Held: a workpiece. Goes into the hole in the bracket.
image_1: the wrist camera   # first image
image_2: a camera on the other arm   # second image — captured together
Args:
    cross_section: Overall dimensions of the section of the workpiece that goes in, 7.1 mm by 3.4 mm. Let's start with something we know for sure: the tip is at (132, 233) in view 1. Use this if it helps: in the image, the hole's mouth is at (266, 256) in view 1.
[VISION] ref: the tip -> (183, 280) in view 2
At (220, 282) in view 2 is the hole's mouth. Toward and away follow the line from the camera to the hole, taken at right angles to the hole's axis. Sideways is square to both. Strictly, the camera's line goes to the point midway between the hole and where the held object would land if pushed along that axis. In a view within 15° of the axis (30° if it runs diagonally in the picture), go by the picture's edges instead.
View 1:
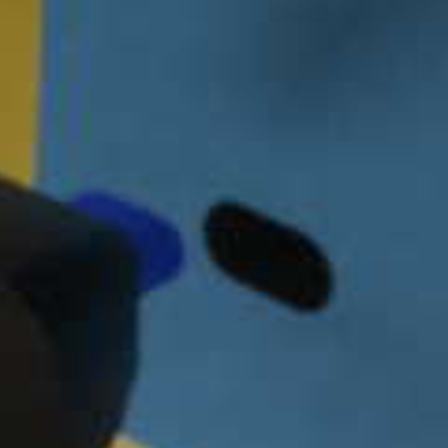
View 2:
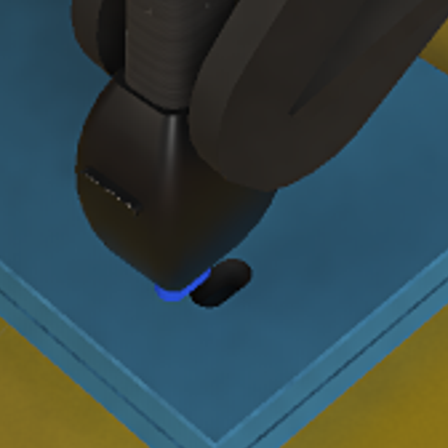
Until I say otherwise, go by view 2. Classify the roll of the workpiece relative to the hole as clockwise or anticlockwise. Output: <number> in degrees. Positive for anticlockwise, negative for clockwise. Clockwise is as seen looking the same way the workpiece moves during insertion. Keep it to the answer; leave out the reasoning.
+2.3
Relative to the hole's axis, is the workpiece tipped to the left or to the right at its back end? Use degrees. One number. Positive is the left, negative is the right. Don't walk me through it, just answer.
0.0
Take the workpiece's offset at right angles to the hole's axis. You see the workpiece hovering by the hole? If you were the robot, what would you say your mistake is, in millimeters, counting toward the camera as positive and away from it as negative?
+3.1 mm
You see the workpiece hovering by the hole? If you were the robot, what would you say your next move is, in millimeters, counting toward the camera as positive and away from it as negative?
-3.1 mm
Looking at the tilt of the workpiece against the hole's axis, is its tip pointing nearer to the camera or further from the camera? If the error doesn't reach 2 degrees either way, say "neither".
neither
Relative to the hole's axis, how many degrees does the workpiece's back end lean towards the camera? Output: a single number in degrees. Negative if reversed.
0.0
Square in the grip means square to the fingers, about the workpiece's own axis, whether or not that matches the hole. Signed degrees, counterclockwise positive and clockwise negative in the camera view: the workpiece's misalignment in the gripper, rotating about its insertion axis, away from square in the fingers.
7.5°
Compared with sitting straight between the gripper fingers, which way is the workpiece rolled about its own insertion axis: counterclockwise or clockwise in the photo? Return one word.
counterclockwise
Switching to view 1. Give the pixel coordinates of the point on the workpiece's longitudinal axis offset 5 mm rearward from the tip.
(61, 269)
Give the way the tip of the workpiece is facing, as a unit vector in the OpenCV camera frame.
[0.70, -0.31, 0.64]
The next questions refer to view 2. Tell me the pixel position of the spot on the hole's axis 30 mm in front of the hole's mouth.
(224, 86)
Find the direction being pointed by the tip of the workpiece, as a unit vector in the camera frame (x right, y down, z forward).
[0.00, 0.67, 0.74]
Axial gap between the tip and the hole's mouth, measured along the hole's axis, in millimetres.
4.1 mm
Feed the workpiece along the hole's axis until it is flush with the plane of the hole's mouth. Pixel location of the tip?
(183, 304)
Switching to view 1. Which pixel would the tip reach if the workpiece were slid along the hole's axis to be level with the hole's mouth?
(187, 205)
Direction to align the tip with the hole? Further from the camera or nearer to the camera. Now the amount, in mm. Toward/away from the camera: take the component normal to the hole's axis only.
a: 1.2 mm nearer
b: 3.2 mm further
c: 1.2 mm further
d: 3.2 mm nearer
d
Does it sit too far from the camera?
Yes.
